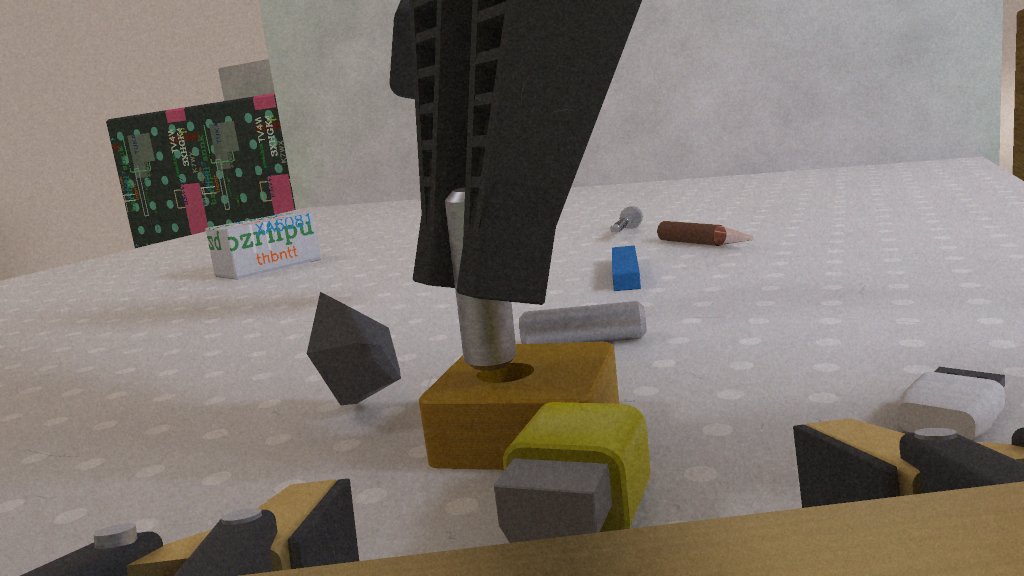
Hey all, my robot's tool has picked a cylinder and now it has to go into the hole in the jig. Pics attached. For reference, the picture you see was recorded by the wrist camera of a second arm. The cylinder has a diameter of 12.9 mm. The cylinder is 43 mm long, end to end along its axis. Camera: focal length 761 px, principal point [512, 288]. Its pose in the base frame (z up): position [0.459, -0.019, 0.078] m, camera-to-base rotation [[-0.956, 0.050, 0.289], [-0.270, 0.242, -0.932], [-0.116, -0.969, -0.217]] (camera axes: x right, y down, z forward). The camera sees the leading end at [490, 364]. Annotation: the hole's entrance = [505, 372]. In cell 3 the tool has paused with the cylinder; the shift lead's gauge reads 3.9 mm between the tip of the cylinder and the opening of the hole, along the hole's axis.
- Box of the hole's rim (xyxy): [476, 362, 533, 382]
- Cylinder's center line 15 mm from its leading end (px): [484, 304]
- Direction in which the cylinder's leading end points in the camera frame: [0.09, 0.96, 0.25]
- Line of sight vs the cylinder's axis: 70 deg
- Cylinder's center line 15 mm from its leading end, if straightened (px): [483, 304]
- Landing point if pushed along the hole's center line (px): [492, 379]

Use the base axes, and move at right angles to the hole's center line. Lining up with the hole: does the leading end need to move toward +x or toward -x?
-x

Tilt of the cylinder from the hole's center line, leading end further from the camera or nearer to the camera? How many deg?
Further, 2 deg

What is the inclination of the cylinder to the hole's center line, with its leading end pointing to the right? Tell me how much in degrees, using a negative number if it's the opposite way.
-1

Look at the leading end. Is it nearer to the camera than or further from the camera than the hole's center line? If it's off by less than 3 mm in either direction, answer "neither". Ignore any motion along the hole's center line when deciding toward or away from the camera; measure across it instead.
Nearer

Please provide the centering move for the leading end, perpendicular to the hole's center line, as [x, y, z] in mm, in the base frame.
[-1.8, -4.8, 0.0]

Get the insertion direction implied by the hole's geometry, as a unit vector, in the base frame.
[0.00, 0.00, -1.00]

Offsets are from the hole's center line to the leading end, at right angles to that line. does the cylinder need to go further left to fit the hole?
no

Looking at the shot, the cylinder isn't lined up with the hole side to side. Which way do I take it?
Right

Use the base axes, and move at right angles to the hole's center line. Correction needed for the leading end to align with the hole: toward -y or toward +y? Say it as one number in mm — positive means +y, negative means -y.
-4.8
